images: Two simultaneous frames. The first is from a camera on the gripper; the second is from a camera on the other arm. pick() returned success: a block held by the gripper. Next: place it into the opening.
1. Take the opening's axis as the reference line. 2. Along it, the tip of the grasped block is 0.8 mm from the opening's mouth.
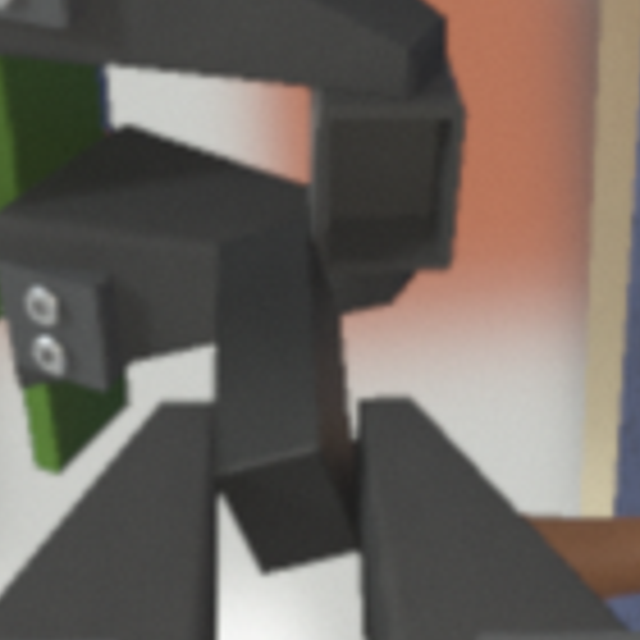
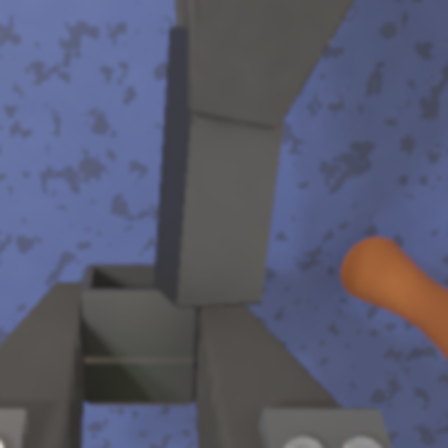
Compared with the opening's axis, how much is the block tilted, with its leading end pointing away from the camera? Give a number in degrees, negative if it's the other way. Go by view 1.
-2
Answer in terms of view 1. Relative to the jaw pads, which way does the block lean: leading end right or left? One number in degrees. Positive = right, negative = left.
0
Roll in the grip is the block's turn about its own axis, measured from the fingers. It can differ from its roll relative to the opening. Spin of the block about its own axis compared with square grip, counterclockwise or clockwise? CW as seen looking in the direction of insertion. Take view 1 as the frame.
counterclockwise
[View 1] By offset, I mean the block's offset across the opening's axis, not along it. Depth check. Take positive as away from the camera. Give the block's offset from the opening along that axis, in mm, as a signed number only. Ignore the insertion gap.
+9.8
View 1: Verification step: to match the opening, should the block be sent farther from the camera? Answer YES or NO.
NO
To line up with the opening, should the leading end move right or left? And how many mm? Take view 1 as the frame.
right, 14.1 mm
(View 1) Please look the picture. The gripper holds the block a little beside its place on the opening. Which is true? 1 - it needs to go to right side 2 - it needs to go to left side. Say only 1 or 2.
1
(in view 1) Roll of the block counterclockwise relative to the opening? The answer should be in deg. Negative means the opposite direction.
+18
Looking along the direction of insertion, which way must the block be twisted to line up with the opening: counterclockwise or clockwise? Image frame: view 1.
clockwise
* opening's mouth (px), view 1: (387, 193)
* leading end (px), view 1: (281, 280)
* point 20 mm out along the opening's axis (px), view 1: (403, 278)
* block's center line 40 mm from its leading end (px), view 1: (288, 495)
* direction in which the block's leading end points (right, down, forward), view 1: [-0.02, -0.68, 0.74]
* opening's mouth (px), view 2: (139, 277)
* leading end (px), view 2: (206, 295)
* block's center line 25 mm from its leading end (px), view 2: (219, 149)
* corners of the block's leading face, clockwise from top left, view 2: (153, 287), (231, 282), (261, 303), (176, 309)
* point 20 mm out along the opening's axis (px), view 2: (140, 173)
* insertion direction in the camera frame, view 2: [0.00, 0.93, 0.37]
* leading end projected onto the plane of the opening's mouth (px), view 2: (205, 299)
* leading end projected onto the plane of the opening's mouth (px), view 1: (281, 277)
